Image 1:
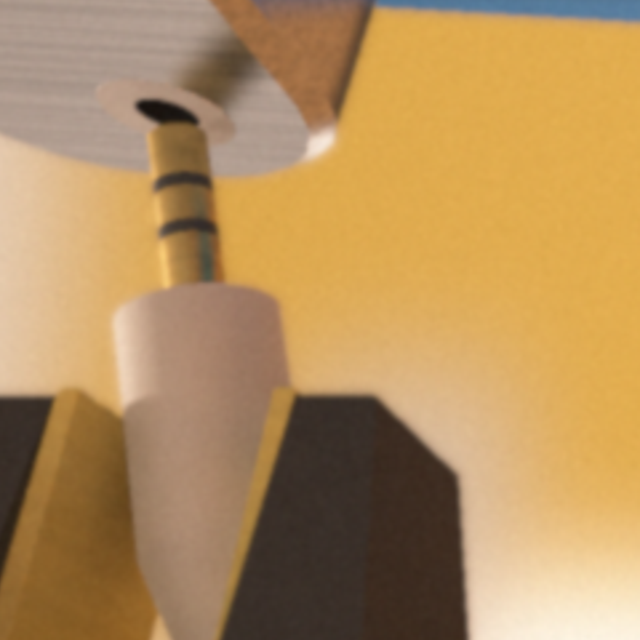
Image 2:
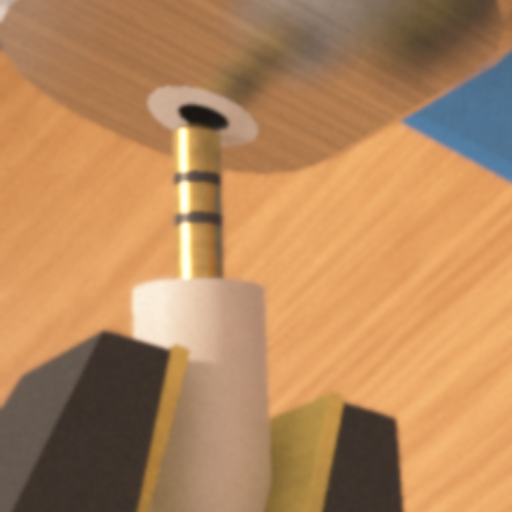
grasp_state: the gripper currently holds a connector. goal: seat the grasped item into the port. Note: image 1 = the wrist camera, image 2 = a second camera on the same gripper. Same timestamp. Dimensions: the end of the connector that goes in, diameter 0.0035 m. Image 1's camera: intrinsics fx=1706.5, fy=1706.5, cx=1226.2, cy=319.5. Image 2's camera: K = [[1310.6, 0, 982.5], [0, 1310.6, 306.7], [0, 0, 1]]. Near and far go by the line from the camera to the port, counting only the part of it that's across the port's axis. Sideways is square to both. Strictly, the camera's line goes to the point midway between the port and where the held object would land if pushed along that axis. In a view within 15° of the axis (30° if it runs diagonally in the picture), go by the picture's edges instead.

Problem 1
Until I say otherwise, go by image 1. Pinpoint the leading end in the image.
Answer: (176, 130)

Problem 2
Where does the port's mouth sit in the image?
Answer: (167, 113)

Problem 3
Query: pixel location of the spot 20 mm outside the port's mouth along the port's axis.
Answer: (68, 385)

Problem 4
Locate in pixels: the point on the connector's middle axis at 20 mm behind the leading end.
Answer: (209, 399)

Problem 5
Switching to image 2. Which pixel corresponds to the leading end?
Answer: (196, 128)

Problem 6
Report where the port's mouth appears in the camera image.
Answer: (203, 117)

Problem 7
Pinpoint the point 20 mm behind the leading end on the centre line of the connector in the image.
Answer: (202, 361)

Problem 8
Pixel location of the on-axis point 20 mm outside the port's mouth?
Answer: (127, 327)

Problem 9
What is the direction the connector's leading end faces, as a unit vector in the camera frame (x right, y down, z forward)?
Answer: [-0.12, -0.98, 0.16]

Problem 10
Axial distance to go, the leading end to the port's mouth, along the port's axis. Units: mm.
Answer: 1 mm

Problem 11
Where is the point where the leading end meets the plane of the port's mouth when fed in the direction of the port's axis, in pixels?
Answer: (198, 123)

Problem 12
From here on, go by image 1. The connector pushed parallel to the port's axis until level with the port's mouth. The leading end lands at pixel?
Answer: (179, 122)

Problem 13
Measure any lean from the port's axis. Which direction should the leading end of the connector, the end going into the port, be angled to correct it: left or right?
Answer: right

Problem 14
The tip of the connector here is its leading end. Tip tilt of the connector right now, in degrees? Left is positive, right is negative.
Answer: +19°

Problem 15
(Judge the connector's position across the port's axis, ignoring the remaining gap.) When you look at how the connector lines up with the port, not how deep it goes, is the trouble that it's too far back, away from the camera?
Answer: Yes

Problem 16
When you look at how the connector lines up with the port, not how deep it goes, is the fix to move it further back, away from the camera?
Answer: No

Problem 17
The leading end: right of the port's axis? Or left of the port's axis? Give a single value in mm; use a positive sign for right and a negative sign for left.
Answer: 1

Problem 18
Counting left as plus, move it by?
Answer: 1 mm

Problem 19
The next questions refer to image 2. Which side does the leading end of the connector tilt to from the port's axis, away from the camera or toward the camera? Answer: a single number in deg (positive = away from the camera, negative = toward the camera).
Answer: -11

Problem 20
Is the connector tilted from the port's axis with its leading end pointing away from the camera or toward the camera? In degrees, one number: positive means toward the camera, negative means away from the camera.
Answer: 11

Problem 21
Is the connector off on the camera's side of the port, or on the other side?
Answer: the other side
